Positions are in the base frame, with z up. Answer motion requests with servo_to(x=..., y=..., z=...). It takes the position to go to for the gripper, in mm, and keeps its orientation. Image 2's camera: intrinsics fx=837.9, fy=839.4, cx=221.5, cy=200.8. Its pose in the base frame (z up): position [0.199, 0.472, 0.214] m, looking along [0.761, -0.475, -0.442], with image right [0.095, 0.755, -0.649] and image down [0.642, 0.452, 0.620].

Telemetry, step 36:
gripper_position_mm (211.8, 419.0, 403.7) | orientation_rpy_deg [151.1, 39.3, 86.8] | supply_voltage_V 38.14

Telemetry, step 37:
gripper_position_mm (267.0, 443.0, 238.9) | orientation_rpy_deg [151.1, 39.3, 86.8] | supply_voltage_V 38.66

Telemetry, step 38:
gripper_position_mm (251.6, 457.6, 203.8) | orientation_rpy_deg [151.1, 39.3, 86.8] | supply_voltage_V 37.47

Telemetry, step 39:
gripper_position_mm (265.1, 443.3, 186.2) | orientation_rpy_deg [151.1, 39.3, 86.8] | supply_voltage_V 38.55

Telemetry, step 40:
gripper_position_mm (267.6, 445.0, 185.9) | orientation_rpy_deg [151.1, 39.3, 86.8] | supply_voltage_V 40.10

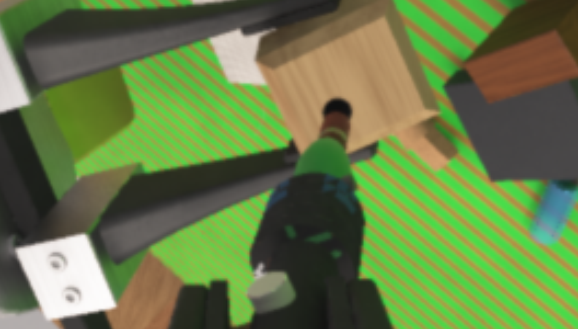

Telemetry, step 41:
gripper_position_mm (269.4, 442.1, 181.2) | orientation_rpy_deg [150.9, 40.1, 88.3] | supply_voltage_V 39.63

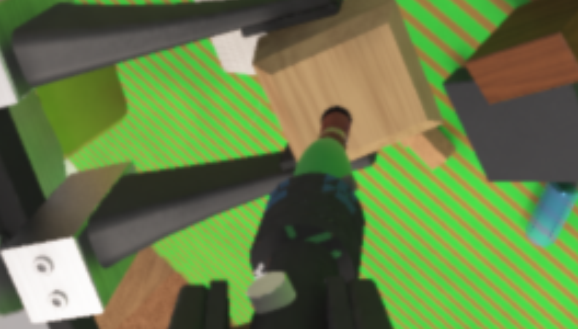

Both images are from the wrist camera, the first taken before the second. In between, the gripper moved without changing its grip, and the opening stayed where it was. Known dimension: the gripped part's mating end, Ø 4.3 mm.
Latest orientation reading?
[150.9, 40.1, 88.3]
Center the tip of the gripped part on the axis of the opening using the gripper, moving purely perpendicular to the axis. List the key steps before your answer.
Now at (269.4, 442.1, 181.2)
Move by (2.7, 1.2, 0.8)
x: 269.4 + 2.7 = 272.1
y: 442.1 + 1.2 = 443.3
z: 181.2 + 0.8 = 182.0
So: servo_to(x=272.1, y=443.3, z=182.0)
